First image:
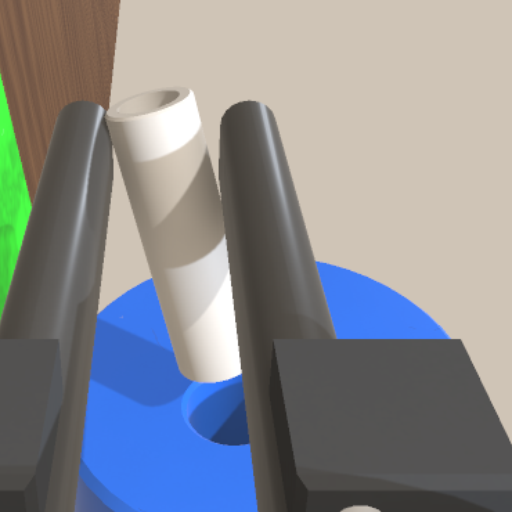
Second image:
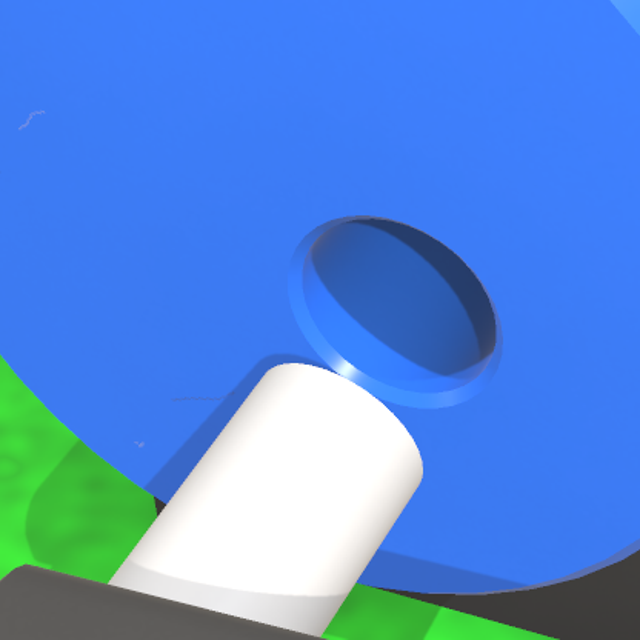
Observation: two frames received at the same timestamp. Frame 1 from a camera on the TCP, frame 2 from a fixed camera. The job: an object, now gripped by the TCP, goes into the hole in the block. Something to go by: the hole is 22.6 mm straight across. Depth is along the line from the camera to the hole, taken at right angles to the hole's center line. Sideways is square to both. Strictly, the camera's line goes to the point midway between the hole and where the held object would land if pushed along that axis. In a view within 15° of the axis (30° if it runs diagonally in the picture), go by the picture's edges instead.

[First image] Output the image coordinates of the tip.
x=218, y=356
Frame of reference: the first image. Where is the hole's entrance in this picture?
x=233, y=404
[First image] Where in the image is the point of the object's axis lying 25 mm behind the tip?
x=192, y=260
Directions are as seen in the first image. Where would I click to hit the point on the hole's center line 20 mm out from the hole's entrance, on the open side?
x=230, y=337
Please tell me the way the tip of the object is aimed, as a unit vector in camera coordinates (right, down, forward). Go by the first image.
[0.25, 0.92, 0.29]
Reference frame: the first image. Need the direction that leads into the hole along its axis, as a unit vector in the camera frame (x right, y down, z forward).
[0.07, 0.91, 0.41]
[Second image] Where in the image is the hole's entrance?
x=392, y=314
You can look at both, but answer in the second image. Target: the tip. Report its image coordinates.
x=340, y=431
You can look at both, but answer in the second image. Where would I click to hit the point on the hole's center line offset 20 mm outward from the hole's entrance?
x=310, y=433
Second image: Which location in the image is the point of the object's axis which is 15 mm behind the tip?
x=260, y=546
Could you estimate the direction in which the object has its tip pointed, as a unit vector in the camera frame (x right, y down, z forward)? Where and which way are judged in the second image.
[0.49, -0.62, 0.62]
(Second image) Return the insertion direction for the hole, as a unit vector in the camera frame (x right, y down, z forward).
[0.40, -0.49, 0.77]
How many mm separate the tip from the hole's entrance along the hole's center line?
16 mm
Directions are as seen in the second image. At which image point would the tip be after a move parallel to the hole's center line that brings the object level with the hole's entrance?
x=403, y=337
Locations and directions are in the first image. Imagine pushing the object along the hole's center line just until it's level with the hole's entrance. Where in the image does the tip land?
x=221, y=408
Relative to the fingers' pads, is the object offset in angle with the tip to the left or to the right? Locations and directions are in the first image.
Right
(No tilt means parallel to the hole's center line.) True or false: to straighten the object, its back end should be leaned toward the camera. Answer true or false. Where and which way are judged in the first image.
true
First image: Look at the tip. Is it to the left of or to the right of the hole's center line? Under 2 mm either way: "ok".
Left
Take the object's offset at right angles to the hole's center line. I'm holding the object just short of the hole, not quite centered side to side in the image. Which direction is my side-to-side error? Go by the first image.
Leftward.
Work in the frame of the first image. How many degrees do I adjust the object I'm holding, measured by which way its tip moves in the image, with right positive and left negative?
-11°
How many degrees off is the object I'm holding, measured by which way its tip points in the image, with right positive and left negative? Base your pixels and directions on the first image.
11°
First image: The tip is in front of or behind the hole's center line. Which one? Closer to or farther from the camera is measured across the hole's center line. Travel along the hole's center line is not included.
In front
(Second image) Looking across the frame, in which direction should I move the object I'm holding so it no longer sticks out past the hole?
To the left.
